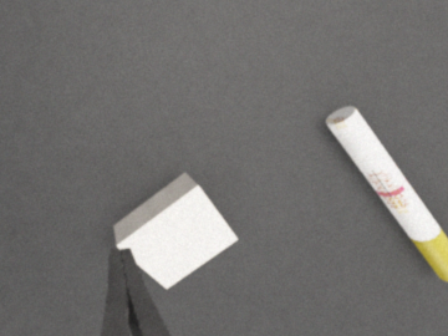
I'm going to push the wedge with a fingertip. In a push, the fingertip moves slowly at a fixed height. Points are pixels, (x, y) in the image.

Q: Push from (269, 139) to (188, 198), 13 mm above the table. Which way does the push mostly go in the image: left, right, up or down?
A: left

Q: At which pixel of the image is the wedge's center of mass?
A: (171, 229)

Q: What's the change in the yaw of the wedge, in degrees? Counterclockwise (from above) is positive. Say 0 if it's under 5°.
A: 9
